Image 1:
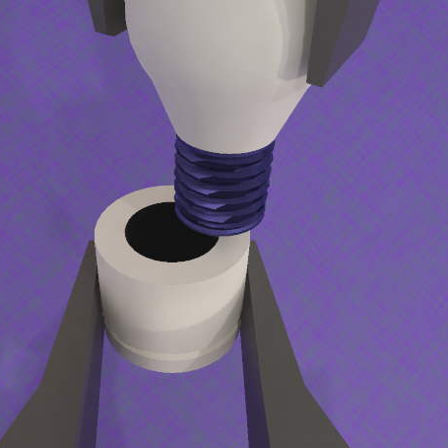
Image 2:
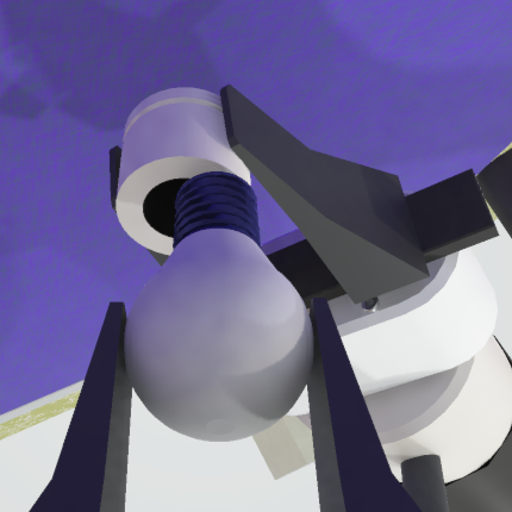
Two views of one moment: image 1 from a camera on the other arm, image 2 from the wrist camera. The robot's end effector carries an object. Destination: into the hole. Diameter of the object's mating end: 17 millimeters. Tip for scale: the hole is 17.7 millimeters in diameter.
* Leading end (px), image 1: [219, 210]
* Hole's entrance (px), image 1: [172, 230]
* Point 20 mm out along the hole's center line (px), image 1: [172, 135]
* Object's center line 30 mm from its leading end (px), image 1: [231, 50]
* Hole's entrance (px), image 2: [184, 210]
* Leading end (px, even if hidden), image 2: [215, 201]
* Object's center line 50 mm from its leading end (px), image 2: [220, 413]
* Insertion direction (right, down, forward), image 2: [-0.01, -0.75, 0.66]
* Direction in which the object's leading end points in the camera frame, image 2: [-0.01, -0.74, 0.68]
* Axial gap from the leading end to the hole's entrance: 3.7 mm
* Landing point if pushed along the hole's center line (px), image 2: [215, 189]
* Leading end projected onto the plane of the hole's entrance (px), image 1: [218, 225]

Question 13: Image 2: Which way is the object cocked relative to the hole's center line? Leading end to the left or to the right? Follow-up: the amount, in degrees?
0°

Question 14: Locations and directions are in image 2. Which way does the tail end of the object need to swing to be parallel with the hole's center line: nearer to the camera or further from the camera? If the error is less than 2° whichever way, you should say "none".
none

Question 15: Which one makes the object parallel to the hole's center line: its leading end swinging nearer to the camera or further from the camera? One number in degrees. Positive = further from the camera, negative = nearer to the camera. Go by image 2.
-1

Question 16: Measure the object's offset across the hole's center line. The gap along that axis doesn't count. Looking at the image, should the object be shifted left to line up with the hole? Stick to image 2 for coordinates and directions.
Yes

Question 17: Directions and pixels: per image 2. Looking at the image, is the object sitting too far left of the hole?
No

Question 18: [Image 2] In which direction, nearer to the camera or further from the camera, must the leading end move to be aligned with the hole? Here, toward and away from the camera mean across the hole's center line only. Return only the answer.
Further

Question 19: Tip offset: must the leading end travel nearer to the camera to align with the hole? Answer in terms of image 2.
No

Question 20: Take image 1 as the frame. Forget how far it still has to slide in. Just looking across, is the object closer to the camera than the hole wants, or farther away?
farther away

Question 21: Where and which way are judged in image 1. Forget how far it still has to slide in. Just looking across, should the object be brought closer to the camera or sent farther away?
closer

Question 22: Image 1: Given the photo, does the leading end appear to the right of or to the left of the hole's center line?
Right

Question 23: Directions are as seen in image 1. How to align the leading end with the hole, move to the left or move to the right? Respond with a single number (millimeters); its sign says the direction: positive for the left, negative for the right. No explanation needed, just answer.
+8.6
